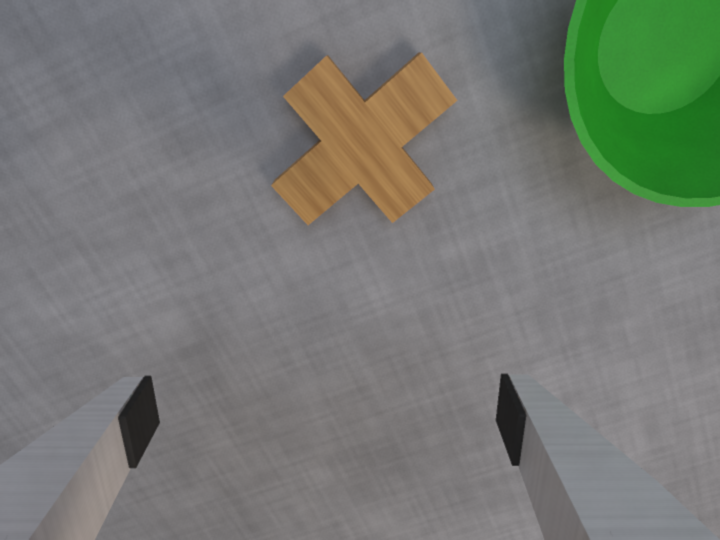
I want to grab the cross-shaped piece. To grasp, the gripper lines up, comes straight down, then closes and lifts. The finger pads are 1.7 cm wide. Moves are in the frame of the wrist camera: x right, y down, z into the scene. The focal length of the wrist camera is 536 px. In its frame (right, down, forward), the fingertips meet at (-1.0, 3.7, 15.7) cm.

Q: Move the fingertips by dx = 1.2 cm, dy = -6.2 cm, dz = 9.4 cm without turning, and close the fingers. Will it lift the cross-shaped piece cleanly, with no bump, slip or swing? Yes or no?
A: No

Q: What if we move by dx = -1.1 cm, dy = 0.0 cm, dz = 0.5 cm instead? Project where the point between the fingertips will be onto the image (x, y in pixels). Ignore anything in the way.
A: (292, 393)

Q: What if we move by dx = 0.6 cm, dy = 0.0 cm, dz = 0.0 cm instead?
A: (348, 397)

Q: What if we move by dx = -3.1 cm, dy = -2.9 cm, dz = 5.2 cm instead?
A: (254, 290)

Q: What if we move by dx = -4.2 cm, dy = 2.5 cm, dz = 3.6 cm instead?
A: (216, 442)

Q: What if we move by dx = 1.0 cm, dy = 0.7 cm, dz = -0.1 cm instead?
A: (359, 421)

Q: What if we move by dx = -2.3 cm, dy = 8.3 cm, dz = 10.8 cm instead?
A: (294, 513)

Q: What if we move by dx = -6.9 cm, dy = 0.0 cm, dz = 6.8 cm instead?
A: (172, 359)

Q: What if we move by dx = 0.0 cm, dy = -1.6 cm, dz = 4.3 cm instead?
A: (334, 328)
